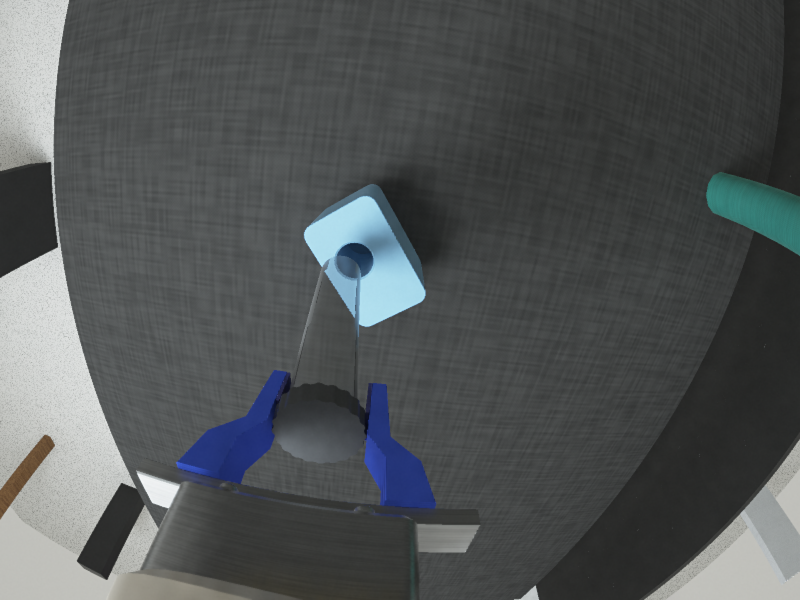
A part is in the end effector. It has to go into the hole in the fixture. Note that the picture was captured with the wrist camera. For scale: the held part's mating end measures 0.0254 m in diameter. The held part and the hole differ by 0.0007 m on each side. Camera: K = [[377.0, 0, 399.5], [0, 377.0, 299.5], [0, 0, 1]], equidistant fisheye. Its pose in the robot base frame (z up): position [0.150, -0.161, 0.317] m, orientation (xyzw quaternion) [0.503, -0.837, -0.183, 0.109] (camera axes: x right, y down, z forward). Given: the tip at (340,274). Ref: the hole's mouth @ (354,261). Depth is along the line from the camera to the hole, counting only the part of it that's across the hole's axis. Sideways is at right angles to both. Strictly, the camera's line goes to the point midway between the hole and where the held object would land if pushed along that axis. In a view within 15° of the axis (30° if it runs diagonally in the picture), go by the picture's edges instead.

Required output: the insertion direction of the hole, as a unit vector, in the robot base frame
[0.00, 0.00, -1.00]
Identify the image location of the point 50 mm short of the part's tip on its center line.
(334,312)
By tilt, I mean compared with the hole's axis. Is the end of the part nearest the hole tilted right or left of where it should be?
left
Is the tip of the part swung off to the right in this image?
No.
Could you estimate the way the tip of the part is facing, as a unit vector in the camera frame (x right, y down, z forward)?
[-0.08, -0.46, 0.89]
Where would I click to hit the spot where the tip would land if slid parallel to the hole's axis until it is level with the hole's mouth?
(347,258)
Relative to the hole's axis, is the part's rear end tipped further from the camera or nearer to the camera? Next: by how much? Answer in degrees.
further, 1°
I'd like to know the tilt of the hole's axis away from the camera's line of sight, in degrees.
20°
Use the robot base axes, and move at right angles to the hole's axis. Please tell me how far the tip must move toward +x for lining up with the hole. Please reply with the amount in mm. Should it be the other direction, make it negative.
-4.5
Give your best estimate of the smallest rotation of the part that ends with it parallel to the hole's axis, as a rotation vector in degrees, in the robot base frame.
[-3, 4, 0]
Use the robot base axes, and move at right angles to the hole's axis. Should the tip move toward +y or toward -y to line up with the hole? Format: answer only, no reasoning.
-y
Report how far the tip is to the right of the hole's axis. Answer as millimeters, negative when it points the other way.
-5.6
